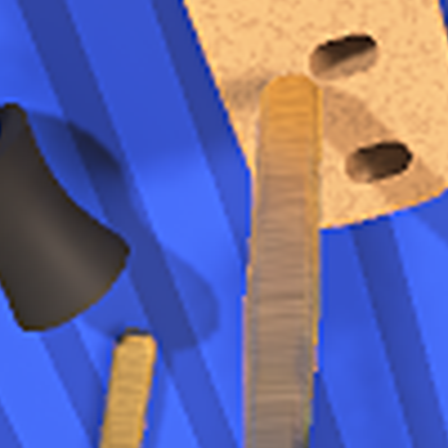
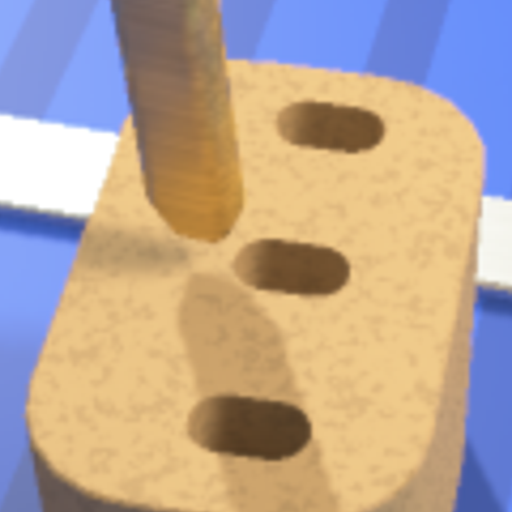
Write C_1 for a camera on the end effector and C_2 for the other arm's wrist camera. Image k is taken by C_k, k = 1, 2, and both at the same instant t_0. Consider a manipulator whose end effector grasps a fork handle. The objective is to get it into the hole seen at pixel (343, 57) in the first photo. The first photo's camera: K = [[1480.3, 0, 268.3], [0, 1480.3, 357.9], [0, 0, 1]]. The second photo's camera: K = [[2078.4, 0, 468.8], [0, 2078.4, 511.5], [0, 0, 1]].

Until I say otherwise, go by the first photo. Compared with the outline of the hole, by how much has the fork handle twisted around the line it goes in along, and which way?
Clockwise, 11°.

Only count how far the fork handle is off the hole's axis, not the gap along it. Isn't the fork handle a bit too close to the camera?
No

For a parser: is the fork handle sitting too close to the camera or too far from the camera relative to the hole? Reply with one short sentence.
It is too far from the camera.

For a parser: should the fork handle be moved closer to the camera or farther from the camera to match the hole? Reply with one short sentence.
It should be moved closer to the camera.

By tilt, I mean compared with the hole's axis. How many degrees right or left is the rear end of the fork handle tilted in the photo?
3° left.

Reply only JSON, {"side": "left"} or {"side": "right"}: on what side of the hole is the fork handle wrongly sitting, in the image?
{"side": "left"}
